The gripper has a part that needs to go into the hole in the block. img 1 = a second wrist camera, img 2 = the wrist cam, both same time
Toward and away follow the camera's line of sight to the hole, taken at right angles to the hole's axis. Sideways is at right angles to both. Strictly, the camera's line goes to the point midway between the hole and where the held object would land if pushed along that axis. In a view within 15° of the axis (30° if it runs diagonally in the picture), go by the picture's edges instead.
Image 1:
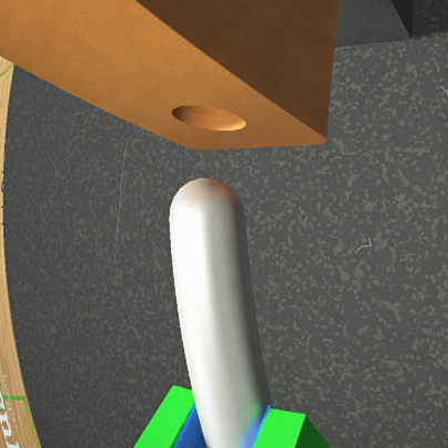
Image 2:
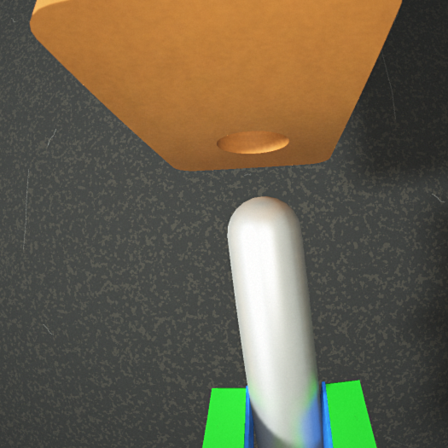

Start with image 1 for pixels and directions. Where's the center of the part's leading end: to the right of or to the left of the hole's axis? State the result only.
Right
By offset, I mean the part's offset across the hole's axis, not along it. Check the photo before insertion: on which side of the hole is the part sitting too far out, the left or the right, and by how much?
The right, 1 mm
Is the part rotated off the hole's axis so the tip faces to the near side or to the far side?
Near side
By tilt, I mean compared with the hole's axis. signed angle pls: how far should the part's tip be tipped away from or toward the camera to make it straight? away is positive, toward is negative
+3°
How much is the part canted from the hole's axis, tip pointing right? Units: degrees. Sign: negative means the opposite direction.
-7
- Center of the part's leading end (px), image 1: (205, 178)
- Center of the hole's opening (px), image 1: (208, 119)
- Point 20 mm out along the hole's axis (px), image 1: (197, 231)
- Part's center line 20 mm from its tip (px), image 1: (214, 294)
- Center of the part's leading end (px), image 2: (260, 197)
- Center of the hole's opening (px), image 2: (252, 143)
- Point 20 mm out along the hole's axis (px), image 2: (257, 245)
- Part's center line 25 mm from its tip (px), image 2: (275, 323)
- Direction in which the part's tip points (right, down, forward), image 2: [-0.12, -0.97, 0.20]
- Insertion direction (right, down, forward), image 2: [-0.05, -0.95, 0.31]
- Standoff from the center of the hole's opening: 11 mm
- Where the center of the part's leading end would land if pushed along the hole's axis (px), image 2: (257, 143)
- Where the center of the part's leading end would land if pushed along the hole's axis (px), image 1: (212, 119)
